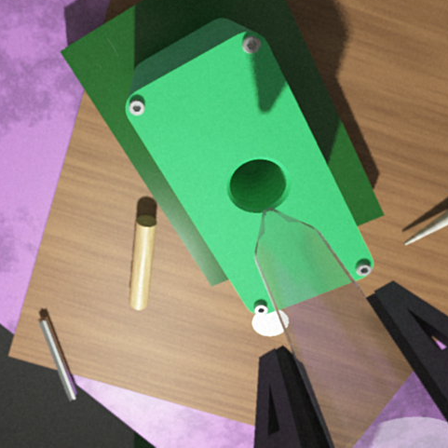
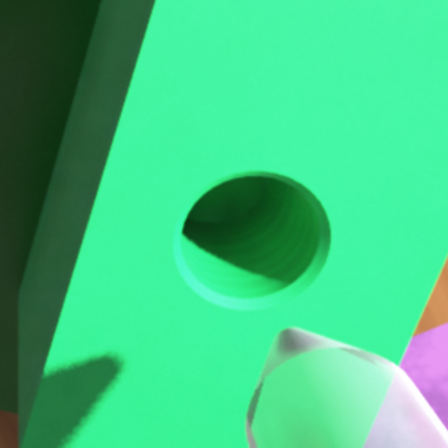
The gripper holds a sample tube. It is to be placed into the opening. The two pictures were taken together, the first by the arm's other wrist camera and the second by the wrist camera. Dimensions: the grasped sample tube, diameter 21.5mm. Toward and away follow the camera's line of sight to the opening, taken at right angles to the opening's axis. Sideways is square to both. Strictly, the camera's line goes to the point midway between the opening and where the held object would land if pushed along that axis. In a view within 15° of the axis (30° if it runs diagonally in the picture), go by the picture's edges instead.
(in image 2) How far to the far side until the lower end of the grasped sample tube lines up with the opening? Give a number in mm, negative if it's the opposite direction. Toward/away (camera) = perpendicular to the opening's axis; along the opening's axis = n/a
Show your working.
Image 2: tip at [291, 344], opening at [251, 242]
Image 1: tip at [269, 214], opening at [258, 185]
Let g be the gap along the axis, d the offset away from image 2's camera, and s the offset to the right in image 2
s ≈ -1.8 mm
In image 2 it looks 15.2 mm out along the axis: 0.49 g + 0.87 d + 0.01 s = 15.2
In image 1 it looks 10.1 mm out along the axis: 0.54 g - 0.61 d + 0.59 s = 10.1
Solving: g = 24.7 mm, d = 3.6 mm
Answer: -3.6
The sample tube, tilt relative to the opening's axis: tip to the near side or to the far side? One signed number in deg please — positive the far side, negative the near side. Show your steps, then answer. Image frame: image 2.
If it were straight, the sample tube would be seen about 35° from end-on
It's seen about 33° from end-on
Its back end leans 35 - 33 = 2° to the near side, so its tip points to the far side
Answer: 2
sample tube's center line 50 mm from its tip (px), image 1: [340, 344]
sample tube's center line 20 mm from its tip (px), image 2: [335, 427]
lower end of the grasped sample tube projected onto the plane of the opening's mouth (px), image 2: [250, 263]
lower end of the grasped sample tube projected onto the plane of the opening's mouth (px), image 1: [252, 179]
